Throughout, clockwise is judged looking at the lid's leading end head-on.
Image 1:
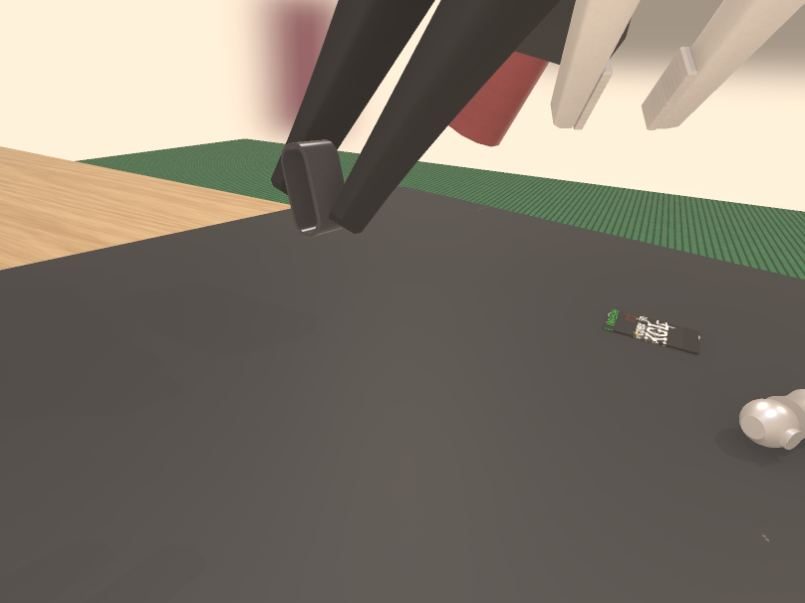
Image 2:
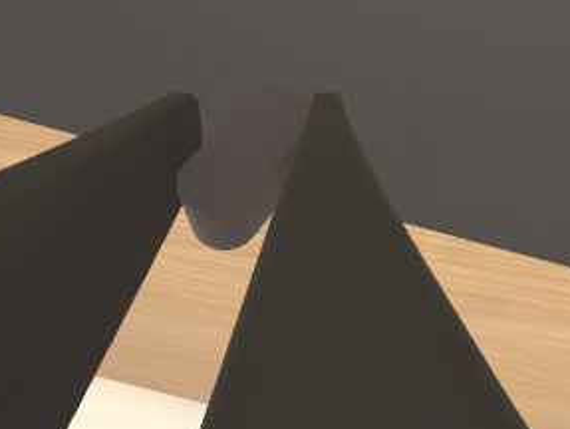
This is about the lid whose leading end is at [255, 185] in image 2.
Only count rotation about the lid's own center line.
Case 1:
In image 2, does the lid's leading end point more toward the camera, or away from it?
Away
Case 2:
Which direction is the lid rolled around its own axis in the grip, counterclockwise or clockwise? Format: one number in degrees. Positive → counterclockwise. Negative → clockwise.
30.8
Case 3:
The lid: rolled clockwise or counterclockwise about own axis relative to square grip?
Counterclockwise
